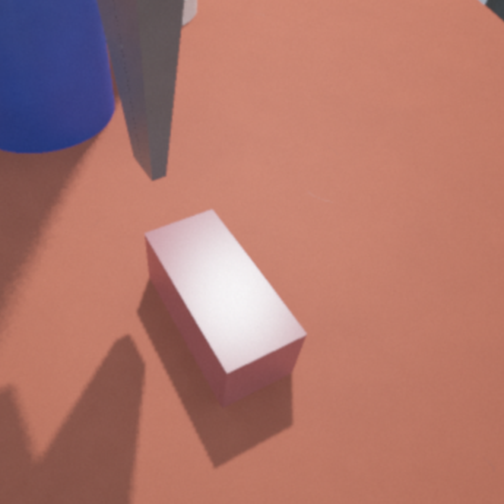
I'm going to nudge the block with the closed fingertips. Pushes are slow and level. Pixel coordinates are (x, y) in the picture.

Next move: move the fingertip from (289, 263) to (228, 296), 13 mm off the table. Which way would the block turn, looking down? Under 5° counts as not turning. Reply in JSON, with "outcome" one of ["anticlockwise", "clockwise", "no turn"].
{"outcome": "no turn"}
